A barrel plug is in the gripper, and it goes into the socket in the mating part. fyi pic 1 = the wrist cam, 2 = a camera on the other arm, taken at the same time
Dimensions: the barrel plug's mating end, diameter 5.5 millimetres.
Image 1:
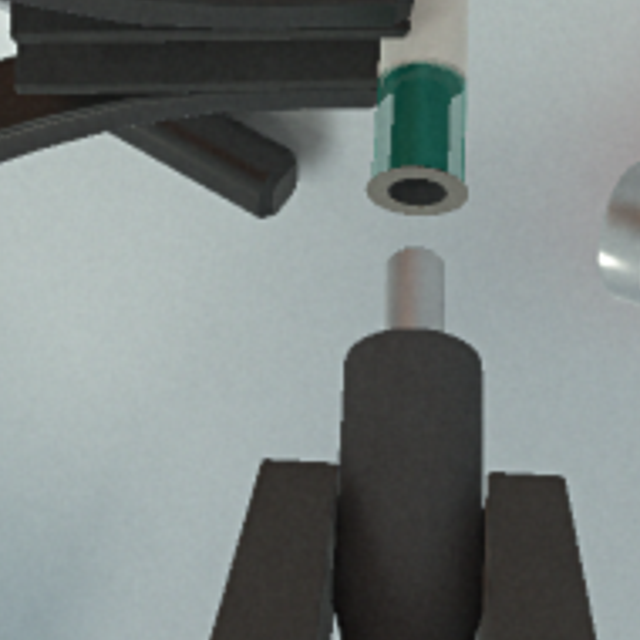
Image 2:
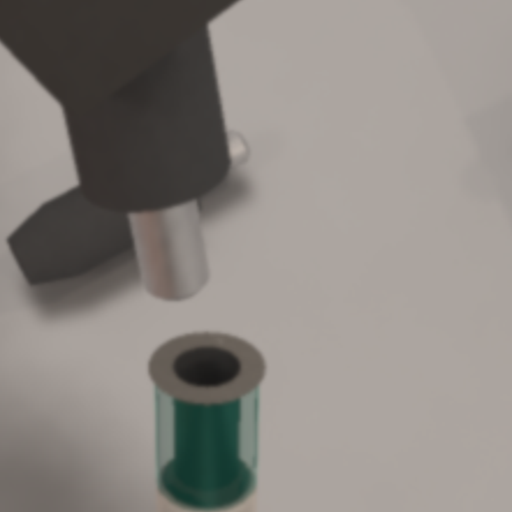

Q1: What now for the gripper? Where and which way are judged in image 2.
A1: Swing the barrel plug's rear end 9° to the right, pivoting on its leading end. Move the barrel plug 2.3 mm to the right. Then guide it straight in.
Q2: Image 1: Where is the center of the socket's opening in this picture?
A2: [417, 191]
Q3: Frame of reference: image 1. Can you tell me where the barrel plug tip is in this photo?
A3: [415, 259]
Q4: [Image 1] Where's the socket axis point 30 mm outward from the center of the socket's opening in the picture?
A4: [402, 509]
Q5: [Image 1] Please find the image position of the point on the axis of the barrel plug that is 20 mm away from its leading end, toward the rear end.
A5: [411, 462]
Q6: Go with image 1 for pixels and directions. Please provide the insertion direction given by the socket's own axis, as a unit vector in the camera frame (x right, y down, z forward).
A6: [0.06, -0.79, 0.61]
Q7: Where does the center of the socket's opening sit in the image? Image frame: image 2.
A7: [206, 366]
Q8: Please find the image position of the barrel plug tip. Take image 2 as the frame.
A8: [178, 287]
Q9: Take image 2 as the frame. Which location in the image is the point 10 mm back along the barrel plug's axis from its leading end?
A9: [157, 182]
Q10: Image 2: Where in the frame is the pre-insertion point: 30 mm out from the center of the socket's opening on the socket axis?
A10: [207, 43]
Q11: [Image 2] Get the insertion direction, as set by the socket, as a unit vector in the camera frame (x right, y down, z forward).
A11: [0.00, 0.88, 0.47]
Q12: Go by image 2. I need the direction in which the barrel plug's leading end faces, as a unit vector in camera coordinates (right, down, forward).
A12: [0.16, 0.87, 0.46]
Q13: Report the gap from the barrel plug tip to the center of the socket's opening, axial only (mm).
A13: 8.1
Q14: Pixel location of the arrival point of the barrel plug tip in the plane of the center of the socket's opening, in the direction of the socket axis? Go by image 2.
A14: [179, 368]
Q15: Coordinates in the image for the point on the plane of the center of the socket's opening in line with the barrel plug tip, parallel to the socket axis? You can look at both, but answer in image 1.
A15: [419, 180]
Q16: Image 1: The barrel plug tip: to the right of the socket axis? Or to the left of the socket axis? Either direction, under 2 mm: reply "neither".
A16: neither
